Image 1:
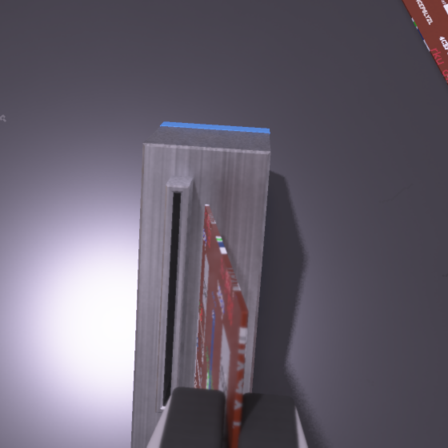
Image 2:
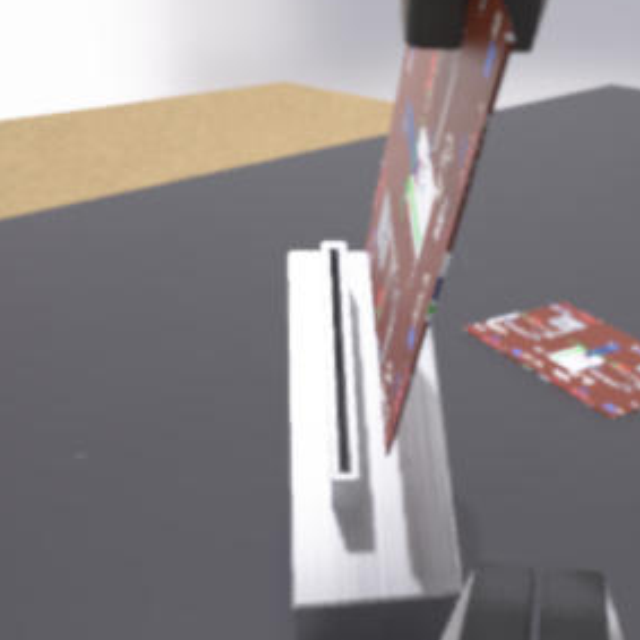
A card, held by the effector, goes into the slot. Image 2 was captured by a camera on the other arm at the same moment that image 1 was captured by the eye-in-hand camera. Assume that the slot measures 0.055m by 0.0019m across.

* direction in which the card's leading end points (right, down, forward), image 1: [-0.05, -0.17, 0.98]
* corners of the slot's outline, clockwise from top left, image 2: (329, 249), (338, 249), (350, 469), (339, 469)
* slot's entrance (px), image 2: (339, 350)
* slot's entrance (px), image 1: (171, 304)
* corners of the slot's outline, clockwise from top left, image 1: (172, 195), (180, 195), (169, 406), (162, 405)
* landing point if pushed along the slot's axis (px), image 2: (376, 354)
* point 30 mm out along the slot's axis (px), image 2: (339, 252)
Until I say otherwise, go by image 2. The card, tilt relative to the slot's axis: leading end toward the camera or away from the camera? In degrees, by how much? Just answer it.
toward, 4.6°
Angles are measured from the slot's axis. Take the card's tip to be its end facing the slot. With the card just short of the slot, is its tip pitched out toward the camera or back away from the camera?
Out toward the camera
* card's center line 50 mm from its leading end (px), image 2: (424, 143)
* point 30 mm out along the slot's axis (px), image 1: (155, 353)
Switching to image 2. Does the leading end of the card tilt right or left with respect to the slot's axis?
left
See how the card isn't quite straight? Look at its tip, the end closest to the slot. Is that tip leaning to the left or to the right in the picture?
Left
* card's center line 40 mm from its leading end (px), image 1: (210, 380)
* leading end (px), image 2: (376, 343)
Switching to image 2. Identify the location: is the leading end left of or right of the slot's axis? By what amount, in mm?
right, 7.5 mm
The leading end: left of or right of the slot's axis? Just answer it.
right
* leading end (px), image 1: (200, 316)
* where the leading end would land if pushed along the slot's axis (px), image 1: (201, 311)
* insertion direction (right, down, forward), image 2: [-0.16, 0.55, 0.82]
